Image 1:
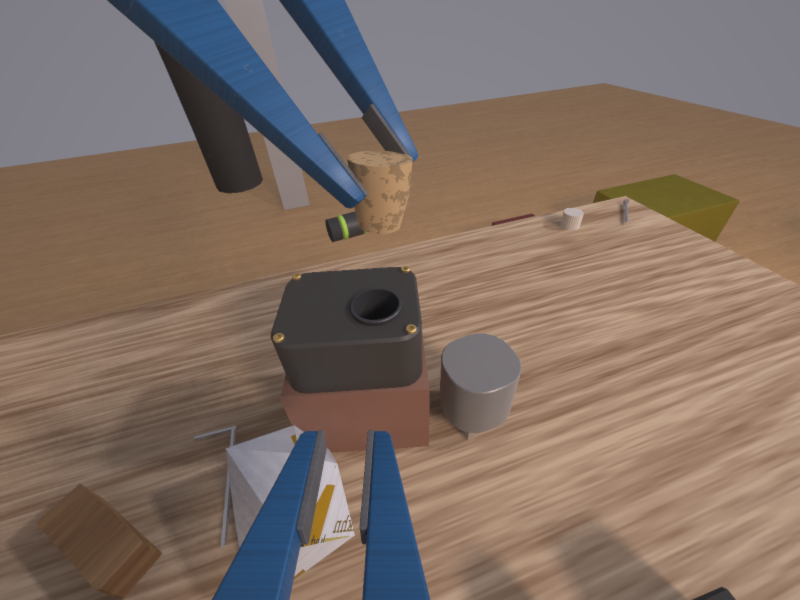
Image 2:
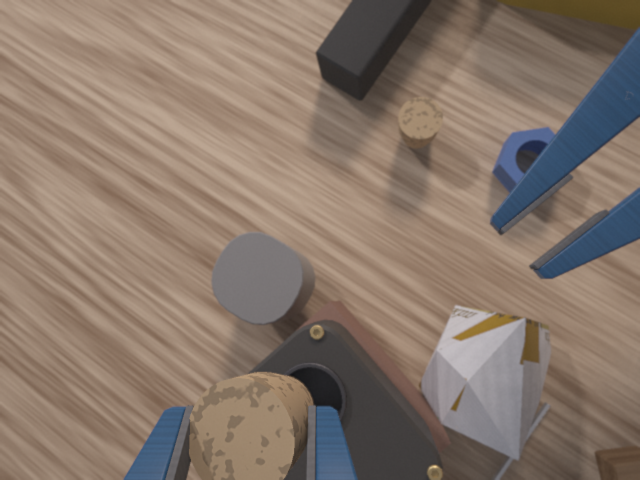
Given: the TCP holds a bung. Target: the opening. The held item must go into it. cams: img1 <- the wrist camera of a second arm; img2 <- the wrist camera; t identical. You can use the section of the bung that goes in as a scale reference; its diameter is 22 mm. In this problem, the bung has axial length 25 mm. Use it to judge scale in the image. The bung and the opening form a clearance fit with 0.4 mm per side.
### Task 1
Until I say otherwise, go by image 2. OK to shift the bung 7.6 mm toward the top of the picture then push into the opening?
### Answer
Not yet. That move goes the wrong way. Swing the bung's rear end 8 degrees to the right, pivoting on its leading end. Move the bung 7.6 mm toward the bottom of the picture. Then slide it straight in.
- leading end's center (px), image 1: (379, 225)
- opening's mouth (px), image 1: (375, 303)
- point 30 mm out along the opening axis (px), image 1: (369, 252)
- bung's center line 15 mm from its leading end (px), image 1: (380, 187)
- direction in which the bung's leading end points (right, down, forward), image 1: [-0.04, 0.82, 0.57]
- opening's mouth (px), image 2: (309, 400)
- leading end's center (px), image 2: (282, 408)
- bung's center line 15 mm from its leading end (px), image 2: (259, 424)
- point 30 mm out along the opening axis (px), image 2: (294, 423)
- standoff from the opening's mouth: 45.6 mm
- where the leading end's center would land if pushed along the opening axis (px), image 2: (309, 377)
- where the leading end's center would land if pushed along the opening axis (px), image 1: (388, 309)
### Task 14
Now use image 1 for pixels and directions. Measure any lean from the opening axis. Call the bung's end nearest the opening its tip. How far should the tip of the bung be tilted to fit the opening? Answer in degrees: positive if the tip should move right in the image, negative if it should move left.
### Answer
+6°
